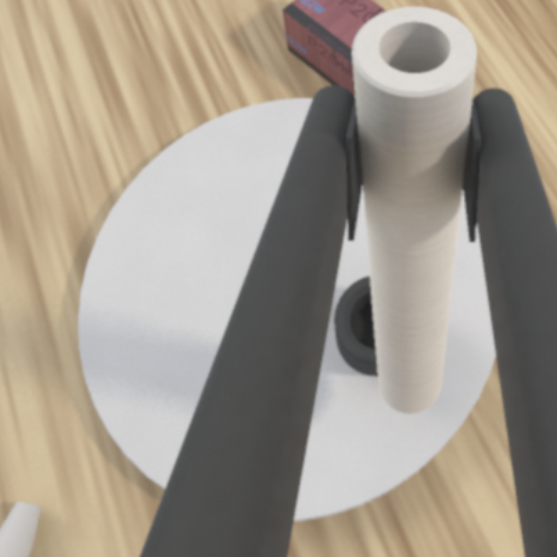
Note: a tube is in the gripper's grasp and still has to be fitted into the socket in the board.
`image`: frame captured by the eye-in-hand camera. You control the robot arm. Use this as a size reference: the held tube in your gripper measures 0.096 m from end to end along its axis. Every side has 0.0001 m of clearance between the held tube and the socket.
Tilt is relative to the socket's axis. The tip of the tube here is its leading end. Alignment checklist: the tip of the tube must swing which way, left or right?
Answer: left
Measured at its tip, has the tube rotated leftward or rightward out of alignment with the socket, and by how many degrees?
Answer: Rightward, 3°
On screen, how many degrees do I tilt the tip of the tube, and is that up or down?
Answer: 9°, up
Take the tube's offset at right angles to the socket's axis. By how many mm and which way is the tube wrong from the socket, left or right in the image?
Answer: 6.7 mm right
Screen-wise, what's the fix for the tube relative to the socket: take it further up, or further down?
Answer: Take it further up on the screen.
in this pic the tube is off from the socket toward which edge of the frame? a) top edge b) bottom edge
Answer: b
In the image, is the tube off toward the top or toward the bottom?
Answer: Bottom
